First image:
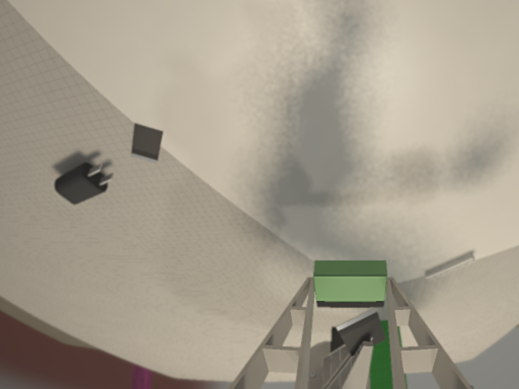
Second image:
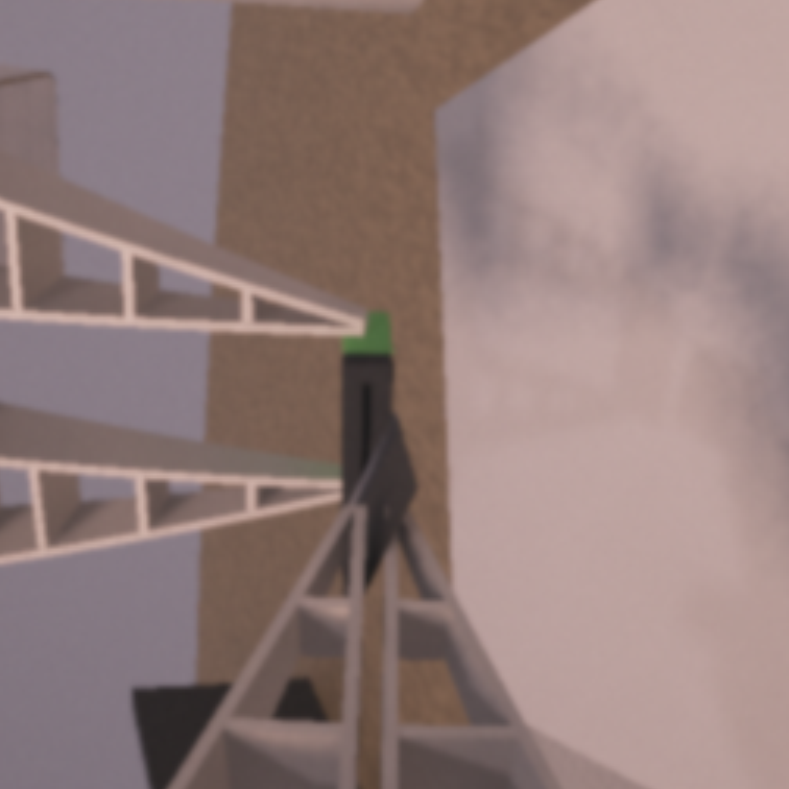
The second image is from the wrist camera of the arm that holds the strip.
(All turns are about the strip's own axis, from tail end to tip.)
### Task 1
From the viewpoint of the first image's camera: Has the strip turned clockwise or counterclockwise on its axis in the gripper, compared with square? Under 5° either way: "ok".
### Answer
Counterclockwise
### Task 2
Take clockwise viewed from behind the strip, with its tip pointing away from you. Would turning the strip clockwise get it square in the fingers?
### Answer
No
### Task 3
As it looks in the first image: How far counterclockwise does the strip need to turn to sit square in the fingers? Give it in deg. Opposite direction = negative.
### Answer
-23.4
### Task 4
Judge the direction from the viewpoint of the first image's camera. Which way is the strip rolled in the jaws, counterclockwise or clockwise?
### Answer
Counterclockwise
